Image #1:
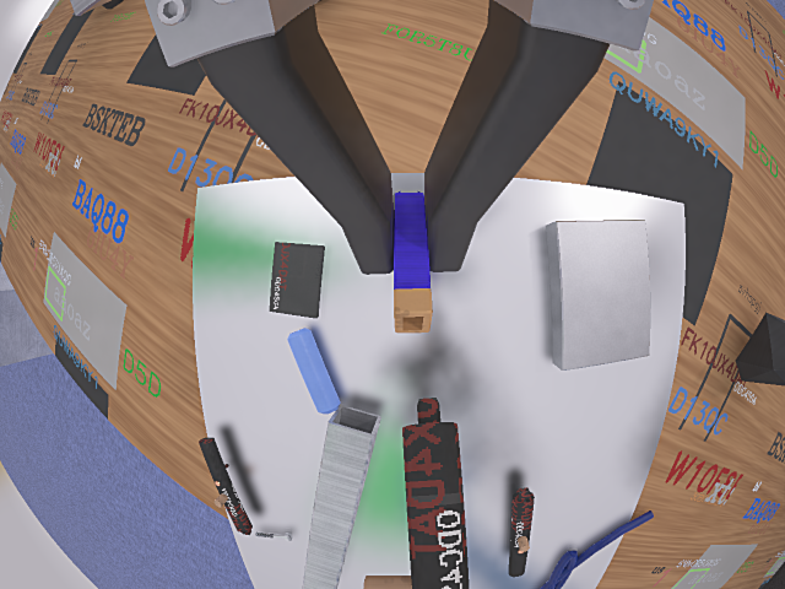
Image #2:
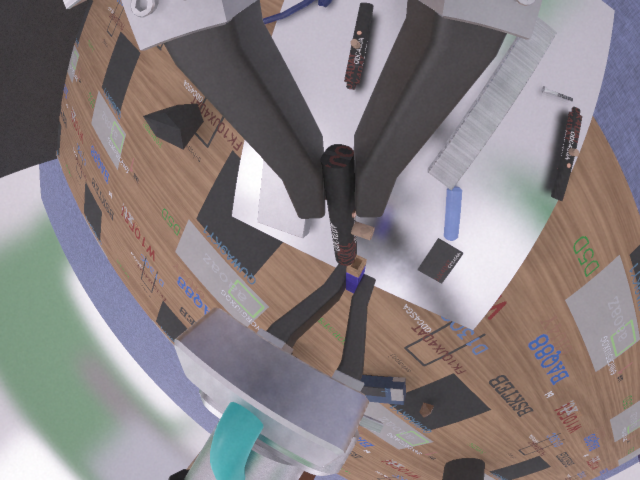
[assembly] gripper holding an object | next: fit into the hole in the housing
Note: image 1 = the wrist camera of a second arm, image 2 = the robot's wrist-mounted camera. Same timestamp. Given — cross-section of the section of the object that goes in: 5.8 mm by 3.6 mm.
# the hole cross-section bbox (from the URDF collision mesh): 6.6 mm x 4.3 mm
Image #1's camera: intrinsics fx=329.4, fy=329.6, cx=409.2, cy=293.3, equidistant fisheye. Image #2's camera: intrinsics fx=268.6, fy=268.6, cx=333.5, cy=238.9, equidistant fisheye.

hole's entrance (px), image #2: [356, 263]
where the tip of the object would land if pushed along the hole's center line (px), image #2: [346, 274]

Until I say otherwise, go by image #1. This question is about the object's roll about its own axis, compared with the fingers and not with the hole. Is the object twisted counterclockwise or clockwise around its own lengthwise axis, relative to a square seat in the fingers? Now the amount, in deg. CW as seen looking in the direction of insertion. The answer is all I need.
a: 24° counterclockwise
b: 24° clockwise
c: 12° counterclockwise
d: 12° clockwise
b
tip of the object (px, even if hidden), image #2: [346, 259]
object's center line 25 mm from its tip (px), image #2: [344, 233]
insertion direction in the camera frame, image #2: [0.03, 0.50, 0.86]
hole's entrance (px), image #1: [412, 323]
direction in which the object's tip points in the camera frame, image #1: [-0.05, -0.83, 0.56]

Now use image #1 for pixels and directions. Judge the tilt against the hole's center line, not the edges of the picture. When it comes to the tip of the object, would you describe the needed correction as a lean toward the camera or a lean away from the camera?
Toward

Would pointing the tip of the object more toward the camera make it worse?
No
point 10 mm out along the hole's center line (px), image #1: [414, 367]
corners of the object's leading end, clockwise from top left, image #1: [419, 398], [436, 397], [436, 404], [420, 405]
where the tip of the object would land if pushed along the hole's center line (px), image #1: [423, 303]
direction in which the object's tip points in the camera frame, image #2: [0.08, 0.48, 0.88]
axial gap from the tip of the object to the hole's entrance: 19.2 mm

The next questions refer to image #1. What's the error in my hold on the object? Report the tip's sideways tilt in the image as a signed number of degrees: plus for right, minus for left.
-2°
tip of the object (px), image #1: [428, 401]

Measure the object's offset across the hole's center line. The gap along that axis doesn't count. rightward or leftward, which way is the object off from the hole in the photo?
rightward

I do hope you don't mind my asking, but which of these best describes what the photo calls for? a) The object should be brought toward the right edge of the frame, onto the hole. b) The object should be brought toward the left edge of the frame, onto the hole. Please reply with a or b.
b
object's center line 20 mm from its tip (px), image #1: [436, 519]

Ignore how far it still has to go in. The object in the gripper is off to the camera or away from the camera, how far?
To the camera, 8.6 mm.

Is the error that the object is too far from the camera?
No

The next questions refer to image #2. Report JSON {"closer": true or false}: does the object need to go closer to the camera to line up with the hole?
{"closer": false}

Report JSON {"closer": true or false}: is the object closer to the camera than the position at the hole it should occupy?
{"closer": true}

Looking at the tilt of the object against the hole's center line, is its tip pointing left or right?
right
